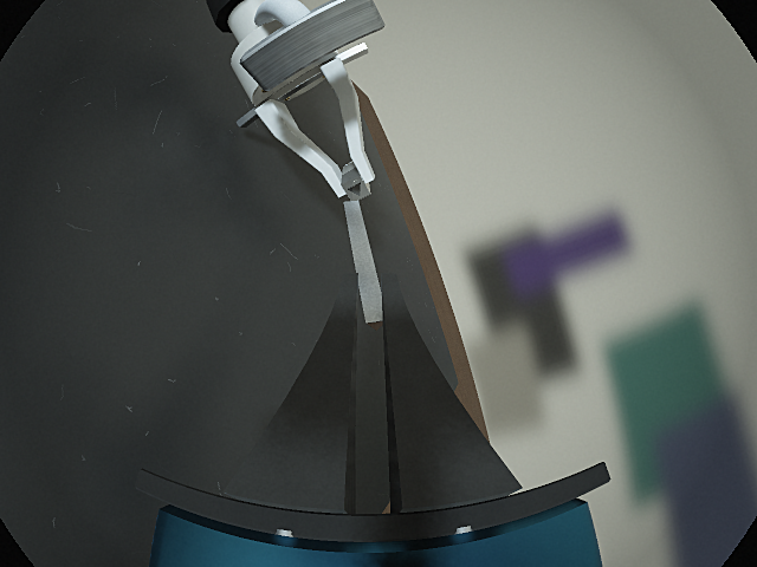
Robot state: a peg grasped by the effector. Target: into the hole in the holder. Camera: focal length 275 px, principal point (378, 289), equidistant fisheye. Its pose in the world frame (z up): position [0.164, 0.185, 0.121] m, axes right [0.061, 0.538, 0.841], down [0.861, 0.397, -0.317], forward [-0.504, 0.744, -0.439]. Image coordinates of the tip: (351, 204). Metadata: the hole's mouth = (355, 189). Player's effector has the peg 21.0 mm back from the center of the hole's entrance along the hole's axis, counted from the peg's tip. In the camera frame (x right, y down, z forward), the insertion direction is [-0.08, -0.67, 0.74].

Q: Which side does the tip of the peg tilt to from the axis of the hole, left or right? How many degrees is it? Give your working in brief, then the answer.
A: Tip at (351, 204)
50 mm back along its center line: (364, 266)
If it were straight, that would be at (350, 251)
The difference has a component of 13.8 px right
At about 2.23 px/mm, that's 13.8 / 2.23 = 6.2 mm
Its back end leans asin(6.2 / 50) = 7° that way, so its tip points left
So: left, 7 degrees

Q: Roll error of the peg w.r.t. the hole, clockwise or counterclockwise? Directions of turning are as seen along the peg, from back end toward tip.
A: clockwise

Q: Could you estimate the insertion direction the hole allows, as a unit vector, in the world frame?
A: [-0.95, 0.24, -0.18]

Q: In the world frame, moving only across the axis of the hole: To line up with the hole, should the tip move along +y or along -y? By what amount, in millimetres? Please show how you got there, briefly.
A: Move right ≈ 2.9 mm, along [0.00, 0.59, 0.81]
Move to the far side ≈ -1.5 mm, along [0.30, 0.77, -0.57]
y: 2.9 × 0.59 + -1.5 × 0.77 = 0.6 mm
So: +y, 0.6 mm

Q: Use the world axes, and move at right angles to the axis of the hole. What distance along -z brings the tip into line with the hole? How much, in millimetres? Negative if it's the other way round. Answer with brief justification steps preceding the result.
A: Move right ≈ 2.9 mm, along [0.00, 0.59, 0.81]
Move to the far side ≈ -1.5 mm, along [0.30, 0.77, -0.57]
z: 2.9 × 0.81 + -1.5 × -0.57 = 3.2 mm
So: -3.2

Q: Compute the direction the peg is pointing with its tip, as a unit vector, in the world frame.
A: [-0.99, 0.02, -0.17]

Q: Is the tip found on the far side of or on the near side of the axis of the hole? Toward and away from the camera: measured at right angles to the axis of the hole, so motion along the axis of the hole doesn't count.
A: far side

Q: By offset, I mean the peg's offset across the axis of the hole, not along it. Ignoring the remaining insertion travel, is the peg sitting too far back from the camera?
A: Yes.

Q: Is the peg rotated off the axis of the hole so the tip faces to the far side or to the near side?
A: near side

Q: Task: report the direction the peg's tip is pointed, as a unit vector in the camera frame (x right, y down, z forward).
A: [-0.19, -0.79, 0.59]

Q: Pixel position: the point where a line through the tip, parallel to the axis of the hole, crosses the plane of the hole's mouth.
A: (351, 191)

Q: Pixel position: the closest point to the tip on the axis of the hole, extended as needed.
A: (356, 202)
